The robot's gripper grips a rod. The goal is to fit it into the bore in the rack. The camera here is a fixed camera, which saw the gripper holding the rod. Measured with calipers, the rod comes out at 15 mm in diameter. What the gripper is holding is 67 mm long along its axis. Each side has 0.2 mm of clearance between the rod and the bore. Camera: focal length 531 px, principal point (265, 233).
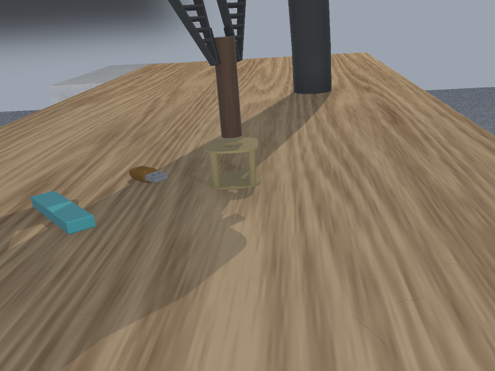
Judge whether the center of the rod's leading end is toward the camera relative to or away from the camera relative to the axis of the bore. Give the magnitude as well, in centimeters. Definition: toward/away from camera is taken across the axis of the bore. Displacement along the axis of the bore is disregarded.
Unclear from this view: probably between 0.70 cm toward and 0.60 cm away. A closer look or another angle would help.
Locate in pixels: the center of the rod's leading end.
(231, 135)
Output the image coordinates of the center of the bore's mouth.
(232, 144)
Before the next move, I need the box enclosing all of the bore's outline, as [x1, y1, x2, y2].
[222, 142, 242, 147]
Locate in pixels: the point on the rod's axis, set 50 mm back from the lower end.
(225, 63)
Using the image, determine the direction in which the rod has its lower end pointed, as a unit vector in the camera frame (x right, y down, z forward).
[0.06, 0.92, 0.39]
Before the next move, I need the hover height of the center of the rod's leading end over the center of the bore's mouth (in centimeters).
0.68 cm
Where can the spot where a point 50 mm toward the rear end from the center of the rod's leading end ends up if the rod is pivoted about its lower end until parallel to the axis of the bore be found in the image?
(225, 63)
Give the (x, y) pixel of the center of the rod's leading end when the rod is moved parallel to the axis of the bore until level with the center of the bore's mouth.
(232, 144)
